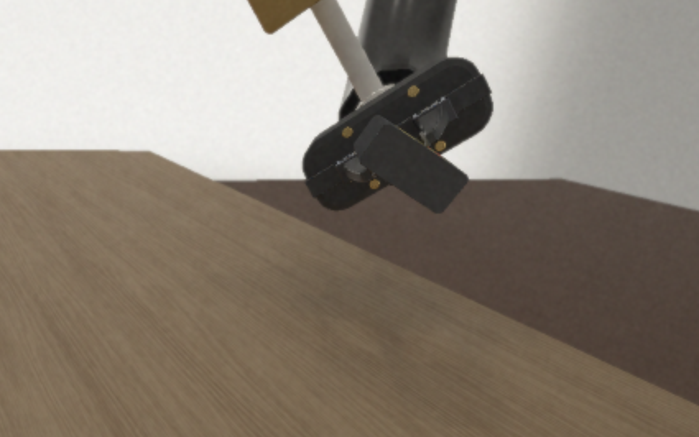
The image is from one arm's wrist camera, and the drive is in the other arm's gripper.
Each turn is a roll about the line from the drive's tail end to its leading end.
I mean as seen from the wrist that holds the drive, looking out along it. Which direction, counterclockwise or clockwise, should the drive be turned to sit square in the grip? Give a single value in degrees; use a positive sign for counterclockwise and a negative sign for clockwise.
+25
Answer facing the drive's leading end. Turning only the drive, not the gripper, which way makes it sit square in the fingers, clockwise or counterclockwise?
Clockwise
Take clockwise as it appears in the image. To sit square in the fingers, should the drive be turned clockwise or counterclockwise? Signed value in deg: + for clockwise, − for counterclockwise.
+25
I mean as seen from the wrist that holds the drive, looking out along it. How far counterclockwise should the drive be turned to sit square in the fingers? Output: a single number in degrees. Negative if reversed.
+25
